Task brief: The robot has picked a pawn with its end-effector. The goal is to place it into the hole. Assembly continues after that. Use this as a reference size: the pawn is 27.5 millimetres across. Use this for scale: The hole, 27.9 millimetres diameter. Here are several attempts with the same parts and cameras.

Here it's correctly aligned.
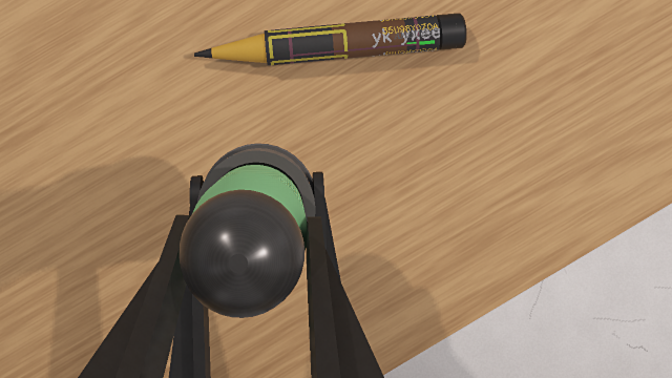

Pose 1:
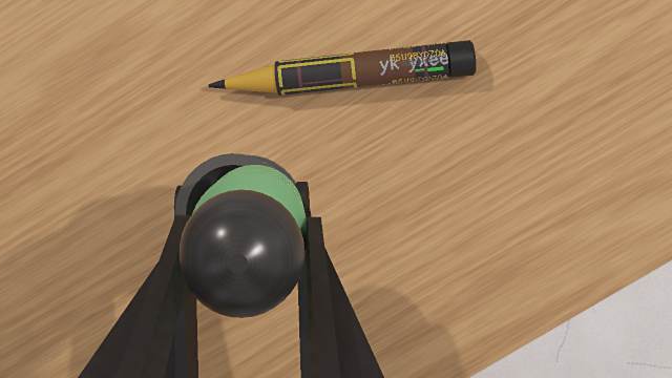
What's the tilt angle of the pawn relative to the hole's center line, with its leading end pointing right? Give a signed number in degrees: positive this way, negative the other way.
-7
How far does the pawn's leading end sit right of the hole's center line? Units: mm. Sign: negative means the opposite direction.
9
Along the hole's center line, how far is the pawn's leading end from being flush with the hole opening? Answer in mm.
Can't tell exactly from nearly end-on: roughly 1 to 26 mm. A look from the side would settle it.

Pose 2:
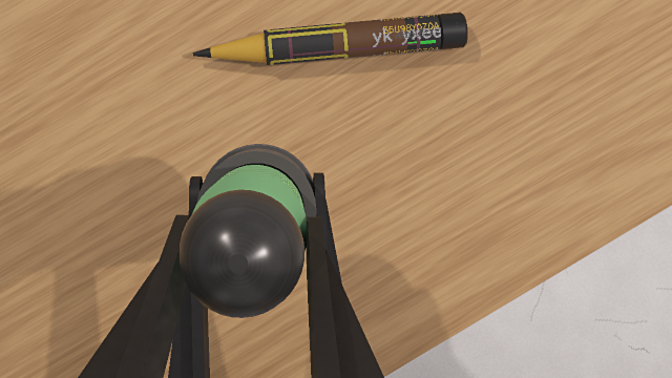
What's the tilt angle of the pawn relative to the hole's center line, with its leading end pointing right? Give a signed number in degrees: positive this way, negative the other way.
0
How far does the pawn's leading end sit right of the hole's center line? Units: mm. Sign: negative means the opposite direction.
0
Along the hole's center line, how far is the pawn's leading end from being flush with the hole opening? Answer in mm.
Can't tell exactly from nearly end-on: roughly 0 to 21 mm. A look from the side would settle it.
